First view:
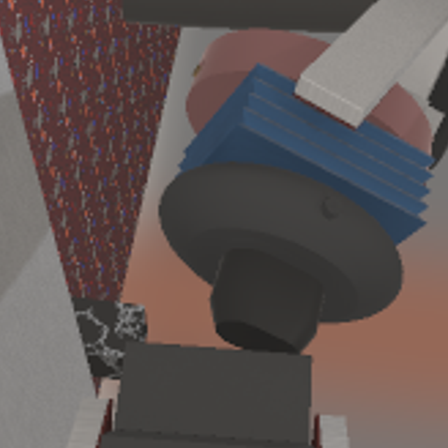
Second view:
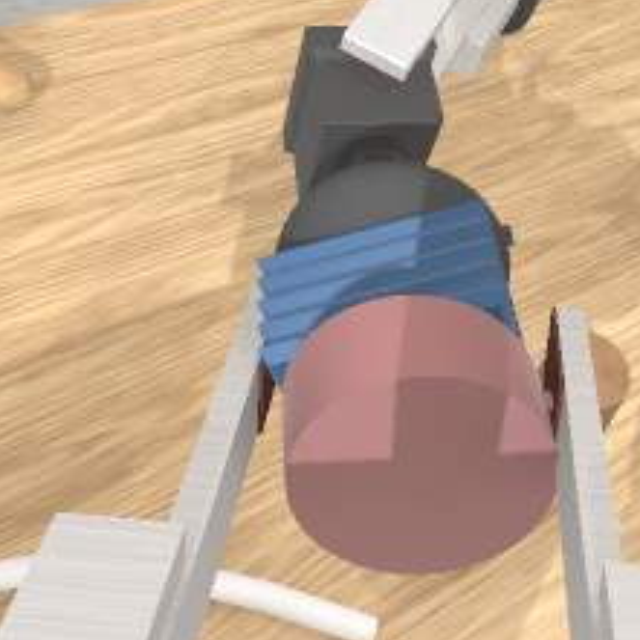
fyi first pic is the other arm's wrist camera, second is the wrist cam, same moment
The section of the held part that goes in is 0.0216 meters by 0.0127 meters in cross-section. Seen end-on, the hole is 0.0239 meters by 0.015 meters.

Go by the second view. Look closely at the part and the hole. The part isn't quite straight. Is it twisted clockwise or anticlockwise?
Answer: anticlockwise
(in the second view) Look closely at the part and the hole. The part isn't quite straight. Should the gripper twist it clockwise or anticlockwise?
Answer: clockwise
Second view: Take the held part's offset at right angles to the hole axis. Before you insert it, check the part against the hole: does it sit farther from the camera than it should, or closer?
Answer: Closer
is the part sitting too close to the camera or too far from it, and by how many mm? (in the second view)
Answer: too close to the camera, 6 mm
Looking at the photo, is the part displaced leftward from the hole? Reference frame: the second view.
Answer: No
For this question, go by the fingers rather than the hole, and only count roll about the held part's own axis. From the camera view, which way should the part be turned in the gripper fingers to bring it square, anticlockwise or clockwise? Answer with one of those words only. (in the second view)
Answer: clockwise
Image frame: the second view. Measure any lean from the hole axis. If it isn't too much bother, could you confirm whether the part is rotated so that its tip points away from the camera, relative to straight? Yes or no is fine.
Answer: Yes
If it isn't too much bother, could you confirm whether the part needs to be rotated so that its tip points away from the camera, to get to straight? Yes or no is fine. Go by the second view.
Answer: No
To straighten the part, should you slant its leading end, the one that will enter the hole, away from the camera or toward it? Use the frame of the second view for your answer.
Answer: toward
